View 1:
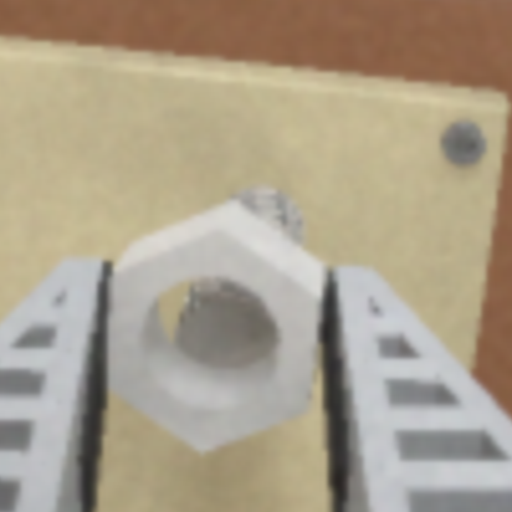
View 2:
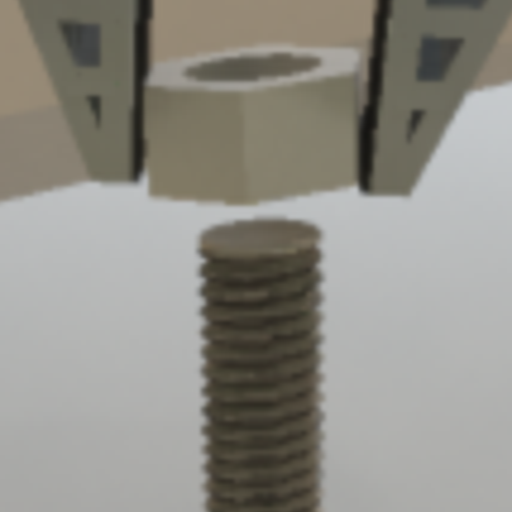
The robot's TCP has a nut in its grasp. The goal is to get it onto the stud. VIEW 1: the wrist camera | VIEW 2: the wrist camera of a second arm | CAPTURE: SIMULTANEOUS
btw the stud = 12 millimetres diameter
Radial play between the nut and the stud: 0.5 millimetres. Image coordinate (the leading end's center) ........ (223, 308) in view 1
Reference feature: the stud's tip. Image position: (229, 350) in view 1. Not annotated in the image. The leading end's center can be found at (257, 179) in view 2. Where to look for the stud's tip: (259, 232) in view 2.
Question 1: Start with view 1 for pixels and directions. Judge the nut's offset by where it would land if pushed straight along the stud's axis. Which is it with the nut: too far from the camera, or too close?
Too close to the camera, 5.5 mm.
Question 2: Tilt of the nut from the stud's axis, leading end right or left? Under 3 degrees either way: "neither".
neither
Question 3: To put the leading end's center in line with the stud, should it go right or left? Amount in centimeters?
0.16 cm right
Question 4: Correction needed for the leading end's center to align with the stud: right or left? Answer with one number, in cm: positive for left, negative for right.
-0.16
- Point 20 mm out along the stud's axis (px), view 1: (209, 427)
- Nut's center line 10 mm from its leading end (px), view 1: (210, 342)
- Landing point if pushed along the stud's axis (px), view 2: (257, 217)
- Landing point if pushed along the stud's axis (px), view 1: (227, 296)
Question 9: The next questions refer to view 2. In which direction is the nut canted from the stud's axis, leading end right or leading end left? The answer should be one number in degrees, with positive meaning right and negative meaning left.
1
